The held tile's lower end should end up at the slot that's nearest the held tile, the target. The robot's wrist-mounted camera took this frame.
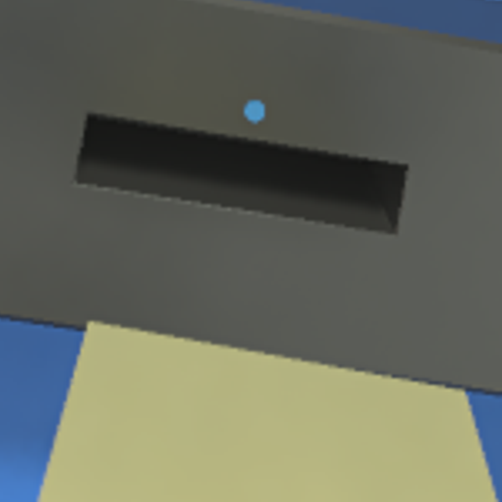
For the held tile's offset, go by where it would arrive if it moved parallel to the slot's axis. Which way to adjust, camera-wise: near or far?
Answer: Near.
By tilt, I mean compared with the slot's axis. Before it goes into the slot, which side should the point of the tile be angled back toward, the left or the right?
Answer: It should be angled back toward the left.
